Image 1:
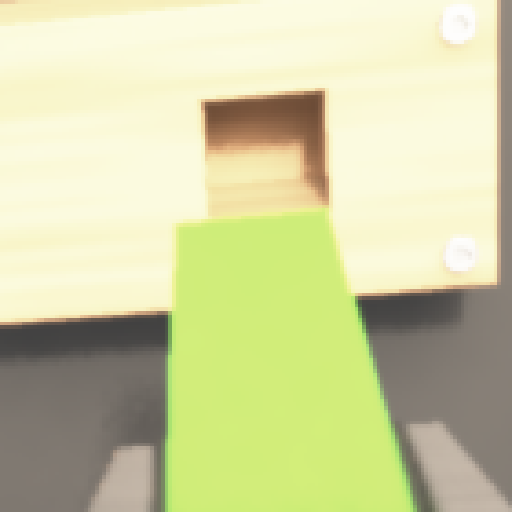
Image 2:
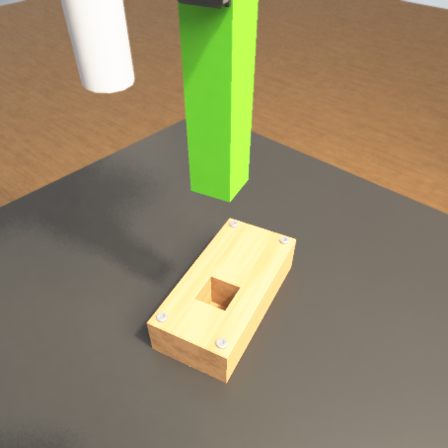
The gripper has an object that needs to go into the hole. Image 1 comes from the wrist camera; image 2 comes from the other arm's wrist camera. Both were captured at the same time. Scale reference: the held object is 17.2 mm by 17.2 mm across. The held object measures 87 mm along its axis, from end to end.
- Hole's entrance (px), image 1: [266, 157]
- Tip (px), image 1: [255, 289]
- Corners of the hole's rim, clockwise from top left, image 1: [201, 102], [325, 91], [330, 212], [209, 222]
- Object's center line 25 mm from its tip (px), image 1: [264, 363]
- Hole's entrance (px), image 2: [217, 292]
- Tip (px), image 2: [219, 185]
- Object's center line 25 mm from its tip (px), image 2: [219, 125]
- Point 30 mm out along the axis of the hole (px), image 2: [216, 249]
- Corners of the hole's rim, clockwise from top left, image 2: [210, 275], [240, 286], [224, 310], [194, 297]
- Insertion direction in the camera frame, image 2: [0.00, 0.67, 0.74]
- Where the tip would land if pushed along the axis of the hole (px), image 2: [220, 287]
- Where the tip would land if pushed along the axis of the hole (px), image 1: [240, 161]

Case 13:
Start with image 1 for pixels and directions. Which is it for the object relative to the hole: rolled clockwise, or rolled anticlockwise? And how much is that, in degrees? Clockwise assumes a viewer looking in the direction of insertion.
0.4 deg anticlockwise
